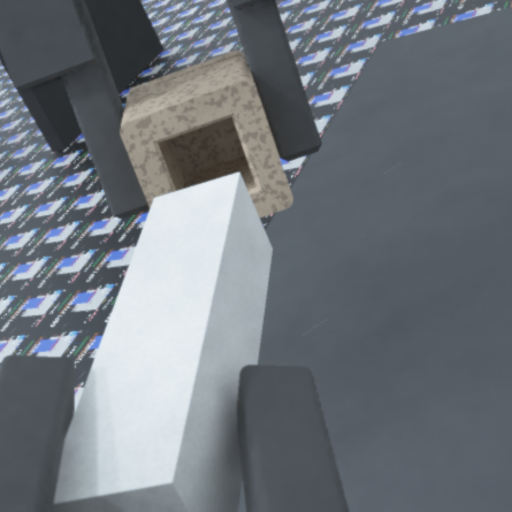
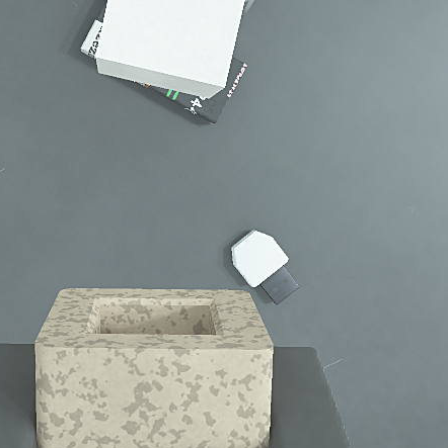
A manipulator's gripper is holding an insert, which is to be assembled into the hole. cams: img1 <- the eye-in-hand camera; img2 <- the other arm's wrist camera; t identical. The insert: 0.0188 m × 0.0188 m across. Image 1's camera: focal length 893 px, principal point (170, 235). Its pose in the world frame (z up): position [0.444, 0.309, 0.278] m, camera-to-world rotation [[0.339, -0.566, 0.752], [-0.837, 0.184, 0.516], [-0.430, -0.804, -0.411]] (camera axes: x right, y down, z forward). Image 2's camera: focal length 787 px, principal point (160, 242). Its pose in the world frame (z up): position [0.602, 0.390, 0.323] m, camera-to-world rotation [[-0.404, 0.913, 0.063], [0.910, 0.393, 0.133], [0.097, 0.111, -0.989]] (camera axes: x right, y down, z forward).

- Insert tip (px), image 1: (213, 223)
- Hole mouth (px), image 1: (207, 166)
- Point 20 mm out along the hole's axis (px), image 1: (210, 194)
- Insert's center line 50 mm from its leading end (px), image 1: (174, 384)
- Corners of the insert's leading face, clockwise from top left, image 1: (154, 198), (239, 172), (272, 248), (189, 271)
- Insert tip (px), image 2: (157, 79)
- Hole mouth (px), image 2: (154, 314)
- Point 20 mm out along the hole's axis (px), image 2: (156, 193)
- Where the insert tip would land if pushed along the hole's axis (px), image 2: (154, 314)
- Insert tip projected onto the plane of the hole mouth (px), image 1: (208, 166)

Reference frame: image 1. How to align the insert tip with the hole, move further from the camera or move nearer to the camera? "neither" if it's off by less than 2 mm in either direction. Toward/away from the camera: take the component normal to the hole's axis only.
neither

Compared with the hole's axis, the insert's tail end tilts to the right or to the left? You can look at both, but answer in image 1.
Left

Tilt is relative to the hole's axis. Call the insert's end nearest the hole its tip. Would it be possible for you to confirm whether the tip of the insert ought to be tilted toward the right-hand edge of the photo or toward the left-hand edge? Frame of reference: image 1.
It ought to be tilted toward the left-hand edge.

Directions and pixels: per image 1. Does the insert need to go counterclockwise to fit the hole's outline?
No

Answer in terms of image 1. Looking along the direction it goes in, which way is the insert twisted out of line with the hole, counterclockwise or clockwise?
It's twisted 3° counterclockwise out of line.

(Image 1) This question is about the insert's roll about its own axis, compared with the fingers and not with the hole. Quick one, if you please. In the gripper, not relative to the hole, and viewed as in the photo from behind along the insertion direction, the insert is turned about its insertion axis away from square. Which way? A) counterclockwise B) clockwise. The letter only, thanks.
A

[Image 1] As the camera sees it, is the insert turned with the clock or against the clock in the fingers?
against

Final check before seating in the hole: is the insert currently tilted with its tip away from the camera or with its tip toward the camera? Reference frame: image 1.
It is tilted with its tip 9° toward the camera.

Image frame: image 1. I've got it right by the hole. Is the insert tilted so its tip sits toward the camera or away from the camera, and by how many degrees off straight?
Tip toward the camera, 9°
